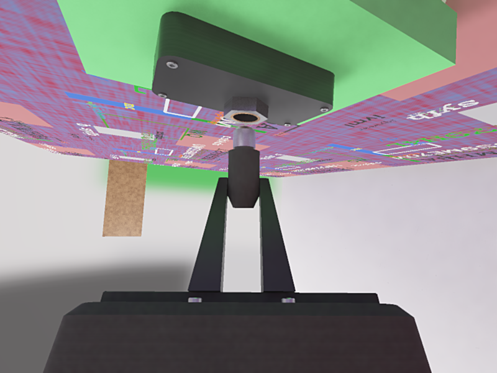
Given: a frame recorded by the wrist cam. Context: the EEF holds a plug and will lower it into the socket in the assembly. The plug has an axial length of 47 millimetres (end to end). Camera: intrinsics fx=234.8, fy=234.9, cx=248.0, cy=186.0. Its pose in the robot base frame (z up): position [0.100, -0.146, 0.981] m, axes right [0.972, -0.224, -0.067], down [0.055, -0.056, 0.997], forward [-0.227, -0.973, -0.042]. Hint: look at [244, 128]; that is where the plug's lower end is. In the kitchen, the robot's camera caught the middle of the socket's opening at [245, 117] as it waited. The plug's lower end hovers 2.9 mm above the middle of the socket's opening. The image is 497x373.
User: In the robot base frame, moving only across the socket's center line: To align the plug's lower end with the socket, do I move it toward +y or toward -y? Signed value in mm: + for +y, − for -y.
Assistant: 10
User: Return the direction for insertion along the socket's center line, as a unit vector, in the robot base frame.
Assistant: [0.00, 0.00, -1.00]
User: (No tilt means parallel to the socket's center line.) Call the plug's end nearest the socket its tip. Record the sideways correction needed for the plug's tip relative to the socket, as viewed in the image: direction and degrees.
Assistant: Right, 2.9°
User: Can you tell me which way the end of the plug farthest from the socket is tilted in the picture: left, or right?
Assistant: Right
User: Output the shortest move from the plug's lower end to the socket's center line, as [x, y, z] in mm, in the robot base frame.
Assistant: [2.8, 10.0, 0.0]
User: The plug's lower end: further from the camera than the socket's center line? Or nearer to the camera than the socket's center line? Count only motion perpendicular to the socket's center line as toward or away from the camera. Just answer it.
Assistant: Further
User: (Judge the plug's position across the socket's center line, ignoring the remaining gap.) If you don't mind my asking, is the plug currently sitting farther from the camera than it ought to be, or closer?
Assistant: farther
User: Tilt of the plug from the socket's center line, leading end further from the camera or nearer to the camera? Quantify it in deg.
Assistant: Further, 1.5 degrees
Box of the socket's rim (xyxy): [232, 113, 257, 121]
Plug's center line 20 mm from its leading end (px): [244, 161]
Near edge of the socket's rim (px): [245, 113]
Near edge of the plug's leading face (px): [244, 126]
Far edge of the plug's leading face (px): [244, 130]
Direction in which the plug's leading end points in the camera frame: [0.01, -1.00, 0.07]
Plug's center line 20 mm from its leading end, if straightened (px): [242, 161]
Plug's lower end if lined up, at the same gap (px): [245, 123]
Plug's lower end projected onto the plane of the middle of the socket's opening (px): [244, 123]
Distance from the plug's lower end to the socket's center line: 10 mm
